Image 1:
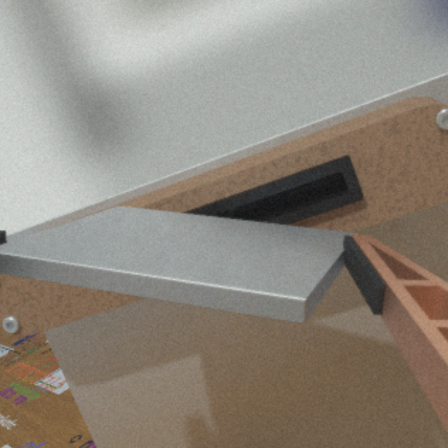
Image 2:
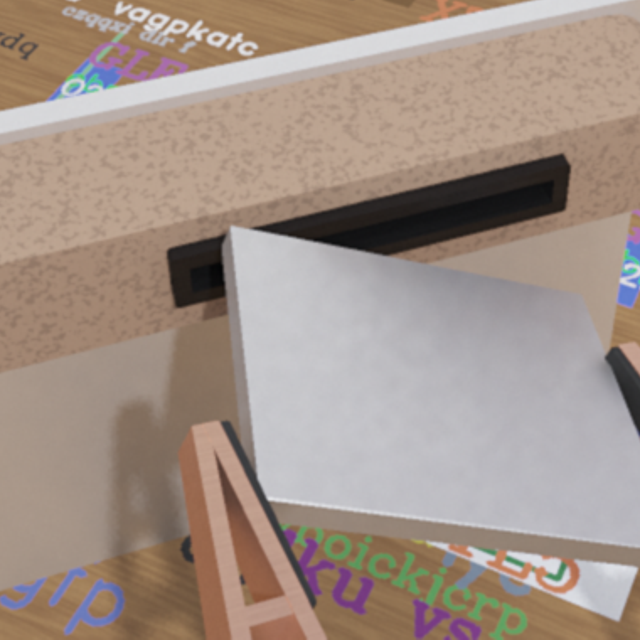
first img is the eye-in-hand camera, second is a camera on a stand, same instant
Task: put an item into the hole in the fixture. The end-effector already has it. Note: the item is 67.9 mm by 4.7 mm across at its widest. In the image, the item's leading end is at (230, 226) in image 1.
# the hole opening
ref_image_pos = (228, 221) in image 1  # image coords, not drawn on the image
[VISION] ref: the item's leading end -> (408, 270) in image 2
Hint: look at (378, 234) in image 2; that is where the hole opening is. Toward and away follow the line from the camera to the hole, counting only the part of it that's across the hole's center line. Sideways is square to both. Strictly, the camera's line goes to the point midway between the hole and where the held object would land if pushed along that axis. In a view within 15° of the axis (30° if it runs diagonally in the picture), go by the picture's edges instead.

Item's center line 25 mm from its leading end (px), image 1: (195, 246)
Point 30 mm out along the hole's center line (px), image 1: (211, 252)
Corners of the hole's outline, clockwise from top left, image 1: (117, 248), (341, 171), (349, 192), (125, 267)
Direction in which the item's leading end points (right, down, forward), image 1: [0.36, -0.18, 0.92]
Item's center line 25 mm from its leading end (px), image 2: (435, 371)
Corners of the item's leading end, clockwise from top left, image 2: (230, 225), (581, 293), (570, 312), (221, 245)
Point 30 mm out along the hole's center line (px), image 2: (434, 360)
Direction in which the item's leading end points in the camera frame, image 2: [-0.18, -0.52, 0.83]
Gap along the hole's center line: 10.4 mm
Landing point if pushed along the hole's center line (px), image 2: (390, 229)
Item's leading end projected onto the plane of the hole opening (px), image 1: (234, 217)

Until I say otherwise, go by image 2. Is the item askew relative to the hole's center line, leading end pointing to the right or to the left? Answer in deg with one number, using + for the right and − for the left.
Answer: +7

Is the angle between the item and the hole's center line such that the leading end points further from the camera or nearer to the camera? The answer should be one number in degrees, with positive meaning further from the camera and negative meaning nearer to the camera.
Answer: +10

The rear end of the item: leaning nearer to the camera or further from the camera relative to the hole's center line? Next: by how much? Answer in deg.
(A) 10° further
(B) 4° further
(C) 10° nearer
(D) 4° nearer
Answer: C

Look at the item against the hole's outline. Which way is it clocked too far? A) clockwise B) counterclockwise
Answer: A

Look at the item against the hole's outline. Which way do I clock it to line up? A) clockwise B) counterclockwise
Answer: B

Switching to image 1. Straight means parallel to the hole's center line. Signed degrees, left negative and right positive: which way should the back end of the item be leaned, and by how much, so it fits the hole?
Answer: +12°

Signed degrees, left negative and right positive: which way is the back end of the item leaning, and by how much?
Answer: -12°
